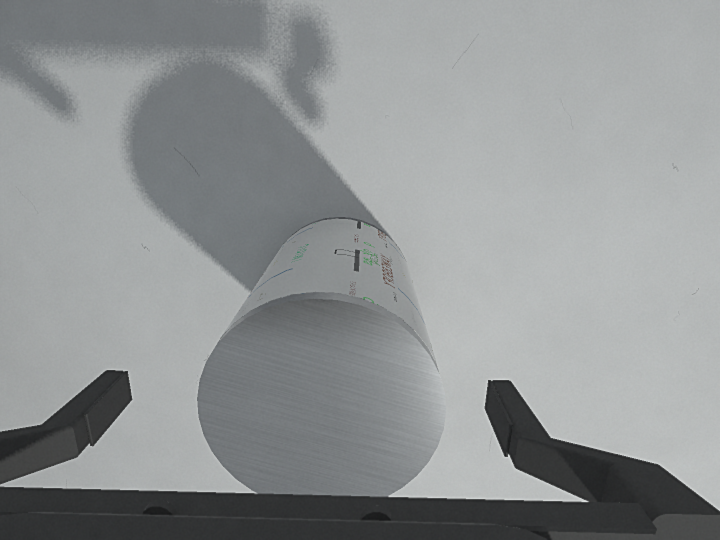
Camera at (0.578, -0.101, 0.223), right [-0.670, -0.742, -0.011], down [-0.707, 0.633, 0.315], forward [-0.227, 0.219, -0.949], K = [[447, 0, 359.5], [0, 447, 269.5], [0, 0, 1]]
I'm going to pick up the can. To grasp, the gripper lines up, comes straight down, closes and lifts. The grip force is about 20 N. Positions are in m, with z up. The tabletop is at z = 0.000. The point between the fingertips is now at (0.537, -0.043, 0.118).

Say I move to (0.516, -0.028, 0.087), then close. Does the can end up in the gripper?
Yes.

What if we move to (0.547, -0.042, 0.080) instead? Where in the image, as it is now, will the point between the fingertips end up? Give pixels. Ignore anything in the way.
(298, 310)

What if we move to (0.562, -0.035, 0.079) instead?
(254, 294)

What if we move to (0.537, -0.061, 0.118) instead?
(354, 352)

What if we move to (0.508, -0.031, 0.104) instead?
(348, 446)
